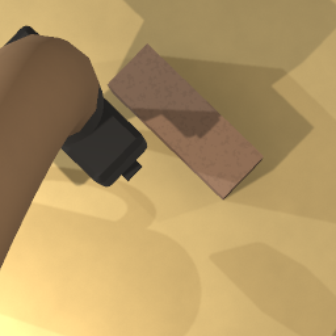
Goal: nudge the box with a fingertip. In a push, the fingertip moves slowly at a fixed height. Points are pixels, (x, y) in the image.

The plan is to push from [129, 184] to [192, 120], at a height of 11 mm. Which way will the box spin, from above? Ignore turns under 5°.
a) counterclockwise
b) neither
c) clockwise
b
